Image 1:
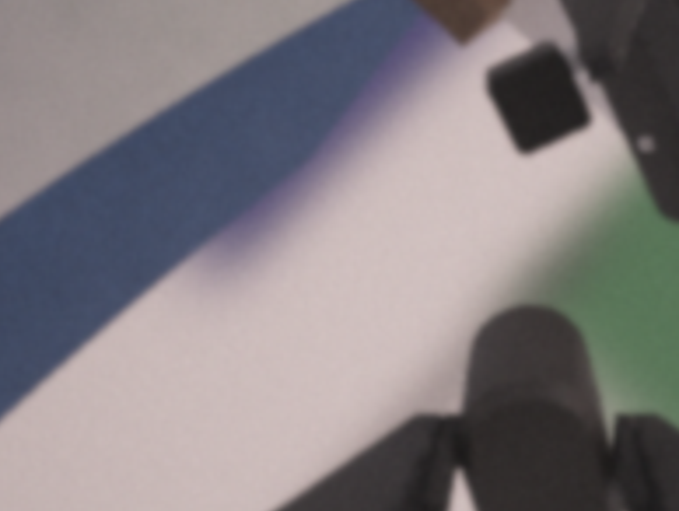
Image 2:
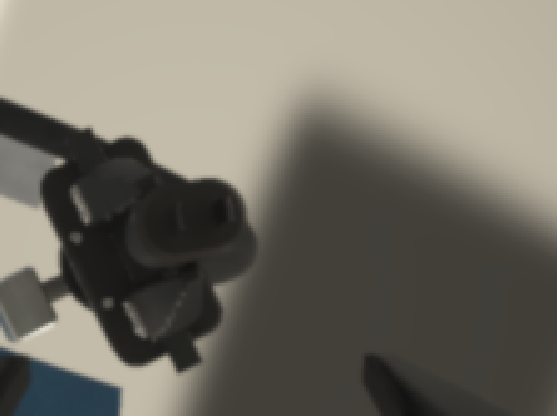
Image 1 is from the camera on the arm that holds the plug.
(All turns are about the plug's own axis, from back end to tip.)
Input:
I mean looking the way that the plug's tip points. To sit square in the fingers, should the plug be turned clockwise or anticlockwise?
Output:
Clockwise

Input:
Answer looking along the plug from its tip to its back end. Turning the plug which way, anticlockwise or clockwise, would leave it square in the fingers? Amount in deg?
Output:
15° anticlockwise

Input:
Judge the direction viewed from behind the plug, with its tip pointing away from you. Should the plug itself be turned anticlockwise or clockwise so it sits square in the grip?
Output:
Clockwise

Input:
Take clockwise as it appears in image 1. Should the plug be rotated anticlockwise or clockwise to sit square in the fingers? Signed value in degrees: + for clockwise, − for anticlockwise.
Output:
15
